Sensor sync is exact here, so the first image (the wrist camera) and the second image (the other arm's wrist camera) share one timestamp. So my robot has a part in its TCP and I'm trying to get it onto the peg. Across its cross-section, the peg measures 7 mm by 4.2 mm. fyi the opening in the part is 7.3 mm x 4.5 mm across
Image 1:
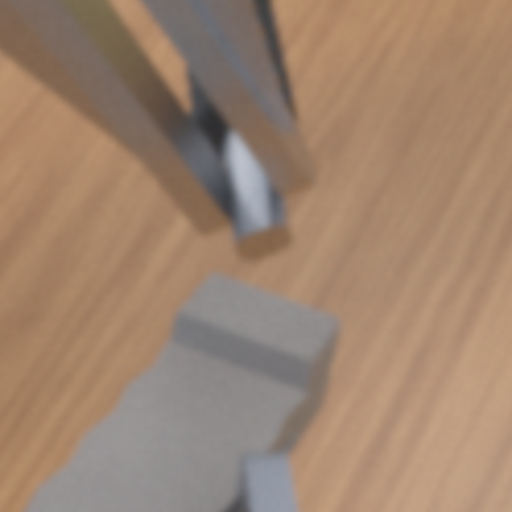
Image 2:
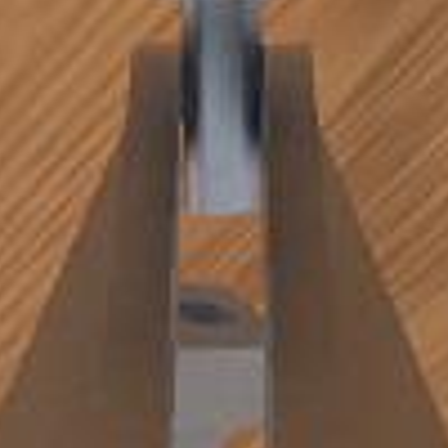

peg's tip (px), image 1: [263, 243]
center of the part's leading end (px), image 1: [267, 340]
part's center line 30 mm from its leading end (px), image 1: [147, 495]
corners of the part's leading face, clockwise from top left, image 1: [210, 269], [344, 317], [322, 411], [195, 362]
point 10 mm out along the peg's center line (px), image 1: [271, 295]
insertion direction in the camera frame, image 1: [0.00, -0.59, 0.80]
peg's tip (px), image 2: [222, 199]
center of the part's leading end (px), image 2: [204, 313]
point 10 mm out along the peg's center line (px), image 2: [222, 281]
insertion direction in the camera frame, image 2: [-0.02, -0.90, -0.44]
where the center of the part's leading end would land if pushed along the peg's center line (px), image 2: [203, 190]
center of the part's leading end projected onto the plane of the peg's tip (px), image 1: [255, 257]
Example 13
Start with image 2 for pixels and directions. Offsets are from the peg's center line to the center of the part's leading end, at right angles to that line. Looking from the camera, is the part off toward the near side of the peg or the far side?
Far side
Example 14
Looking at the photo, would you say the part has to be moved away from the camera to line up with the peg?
No
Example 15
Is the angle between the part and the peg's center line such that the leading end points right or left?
right
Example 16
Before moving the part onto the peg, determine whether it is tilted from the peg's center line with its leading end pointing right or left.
right
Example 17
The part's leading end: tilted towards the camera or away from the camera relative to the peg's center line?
away
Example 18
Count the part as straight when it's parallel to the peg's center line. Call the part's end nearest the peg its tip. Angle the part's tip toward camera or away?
toward
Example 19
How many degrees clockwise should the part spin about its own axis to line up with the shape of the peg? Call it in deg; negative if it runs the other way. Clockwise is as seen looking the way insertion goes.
-31
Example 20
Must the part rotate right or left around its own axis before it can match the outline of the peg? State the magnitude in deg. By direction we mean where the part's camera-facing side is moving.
left, 31 degrees
